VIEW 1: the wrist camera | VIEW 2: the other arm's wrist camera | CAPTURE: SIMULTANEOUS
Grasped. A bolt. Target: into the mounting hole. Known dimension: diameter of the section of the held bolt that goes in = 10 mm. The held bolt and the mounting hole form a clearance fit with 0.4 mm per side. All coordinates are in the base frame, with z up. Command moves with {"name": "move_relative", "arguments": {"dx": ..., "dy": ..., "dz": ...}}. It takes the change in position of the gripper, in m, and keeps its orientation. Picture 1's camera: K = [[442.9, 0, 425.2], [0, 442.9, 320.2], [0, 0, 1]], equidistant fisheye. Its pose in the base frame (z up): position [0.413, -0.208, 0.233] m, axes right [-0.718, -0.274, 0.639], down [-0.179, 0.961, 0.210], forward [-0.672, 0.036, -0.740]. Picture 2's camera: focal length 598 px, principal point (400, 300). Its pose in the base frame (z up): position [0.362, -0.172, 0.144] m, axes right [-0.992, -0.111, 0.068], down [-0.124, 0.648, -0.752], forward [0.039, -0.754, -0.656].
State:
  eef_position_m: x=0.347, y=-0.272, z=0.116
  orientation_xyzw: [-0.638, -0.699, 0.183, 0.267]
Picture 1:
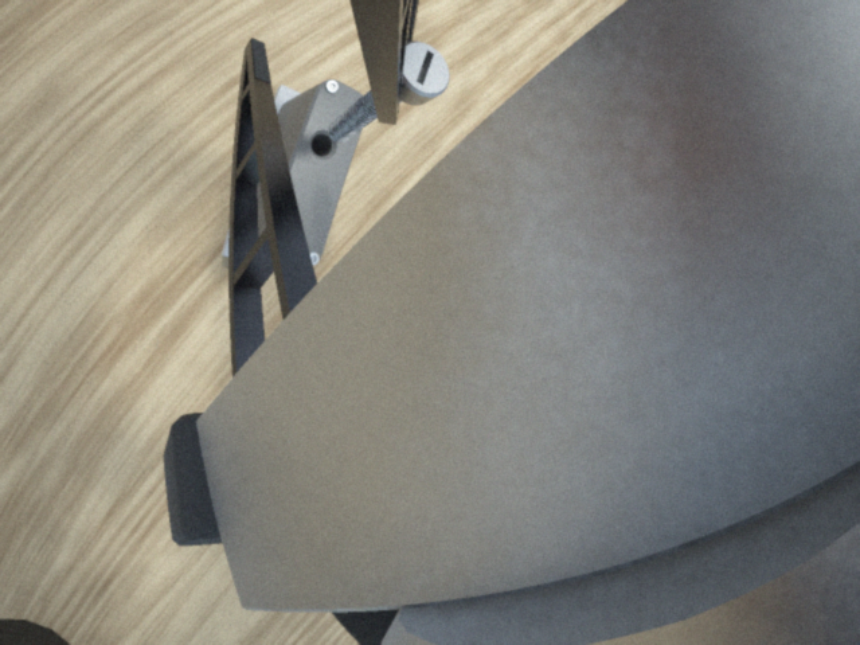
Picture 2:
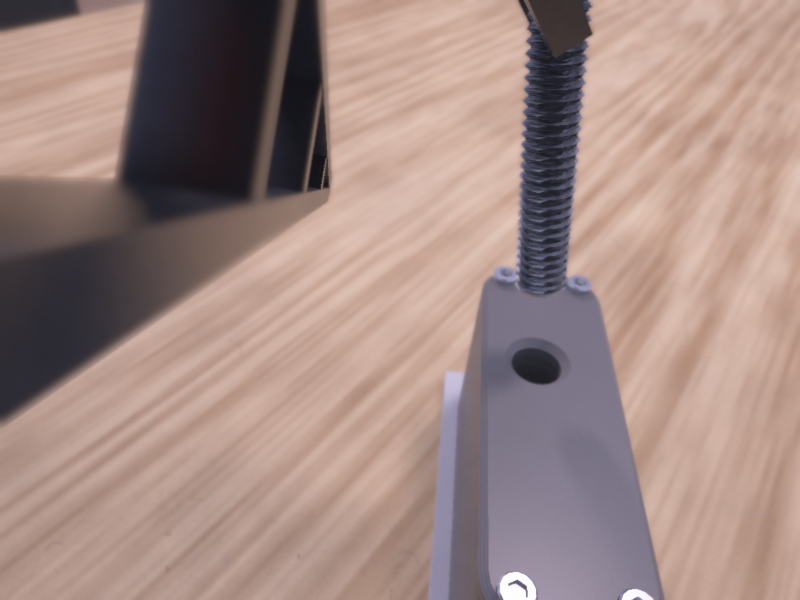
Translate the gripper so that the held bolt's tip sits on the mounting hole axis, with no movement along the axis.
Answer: {"name": "move_relative", "arguments": {"dx": -0.004, "dy": 0.002, "dz": 0.000}}
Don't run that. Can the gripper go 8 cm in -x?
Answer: {"name": "move_relative", "arguments": {"dx": -0.080, "dy": 0.000, "dz": 0.000}}
